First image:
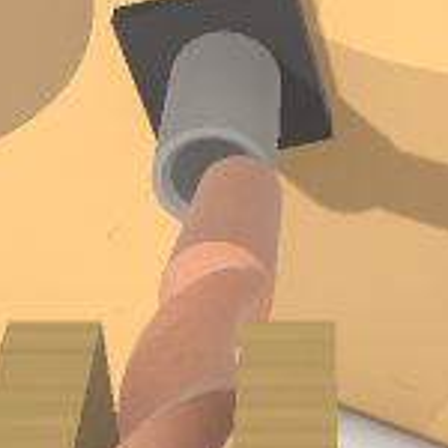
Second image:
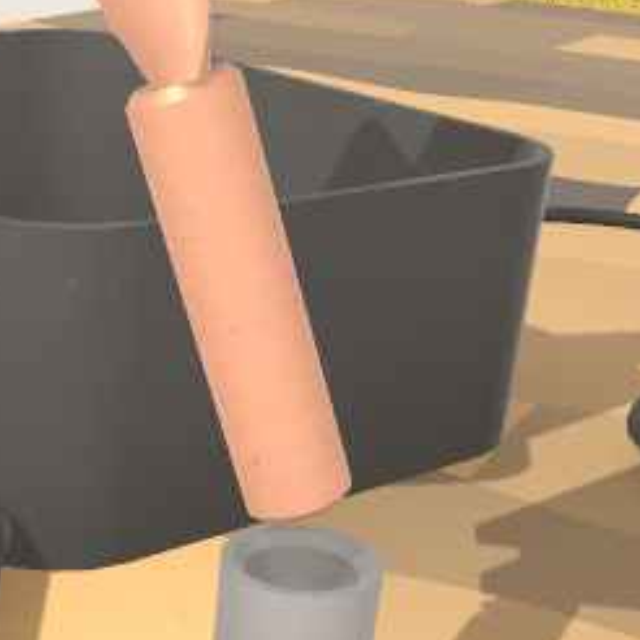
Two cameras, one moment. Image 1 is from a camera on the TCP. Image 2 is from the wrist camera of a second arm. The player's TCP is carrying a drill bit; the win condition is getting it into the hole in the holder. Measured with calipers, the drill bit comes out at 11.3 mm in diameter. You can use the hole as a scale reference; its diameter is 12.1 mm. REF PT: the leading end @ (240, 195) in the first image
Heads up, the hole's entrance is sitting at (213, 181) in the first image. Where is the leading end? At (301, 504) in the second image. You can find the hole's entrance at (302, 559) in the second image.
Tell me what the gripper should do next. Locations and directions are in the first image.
Tilt the drill bit's rear end 2 deg right and 21 deg farther from the camera, pivoting on its leading end. Move the drill bit 3.8 mm left and 1.2 mm farther from the camera. Then push it straight in.
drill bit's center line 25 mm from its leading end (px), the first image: (228, 246)
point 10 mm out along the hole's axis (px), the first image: (208, 223)
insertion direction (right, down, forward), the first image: [0.00, -0.63, 0.77]
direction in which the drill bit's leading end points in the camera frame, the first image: [-0.01, -0.32, 0.95]
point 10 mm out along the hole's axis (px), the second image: (312, 470)
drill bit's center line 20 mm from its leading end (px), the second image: (250, 324)
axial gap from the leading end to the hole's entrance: 4.5 mm
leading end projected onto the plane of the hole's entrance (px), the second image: (297, 543)
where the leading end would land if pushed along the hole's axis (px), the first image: (242, 177)
